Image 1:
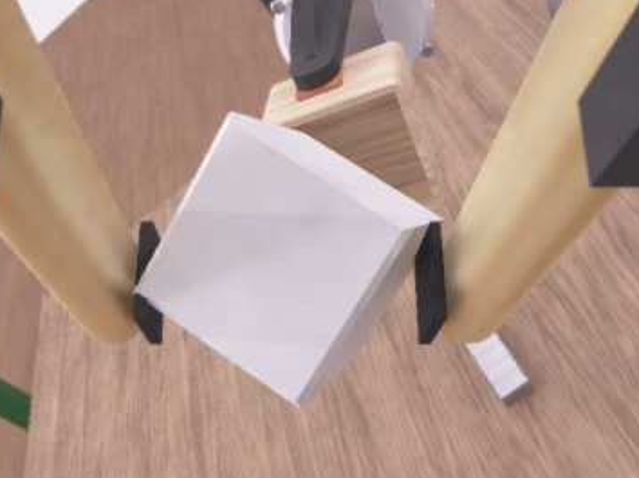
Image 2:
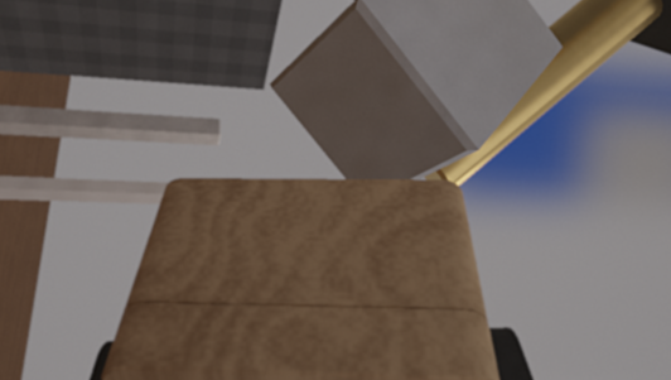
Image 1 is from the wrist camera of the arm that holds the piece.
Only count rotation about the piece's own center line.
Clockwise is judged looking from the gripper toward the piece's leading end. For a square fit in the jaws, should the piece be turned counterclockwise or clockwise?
counterclockwise
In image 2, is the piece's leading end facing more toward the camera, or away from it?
toward
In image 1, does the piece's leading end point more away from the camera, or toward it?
away
